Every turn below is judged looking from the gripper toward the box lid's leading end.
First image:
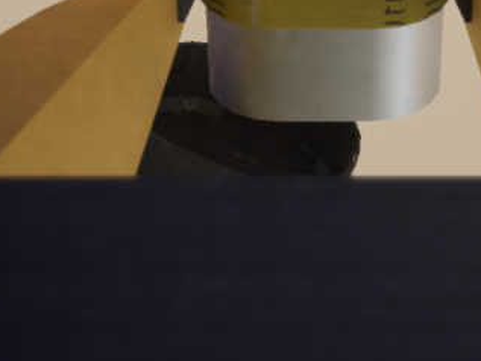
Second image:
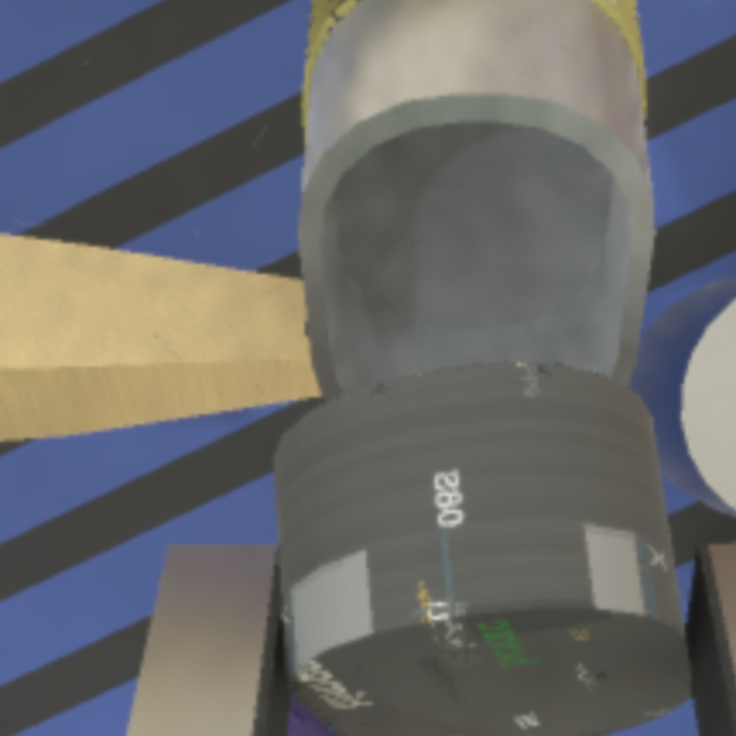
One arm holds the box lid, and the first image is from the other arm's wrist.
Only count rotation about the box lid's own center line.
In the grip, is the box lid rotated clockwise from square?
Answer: no
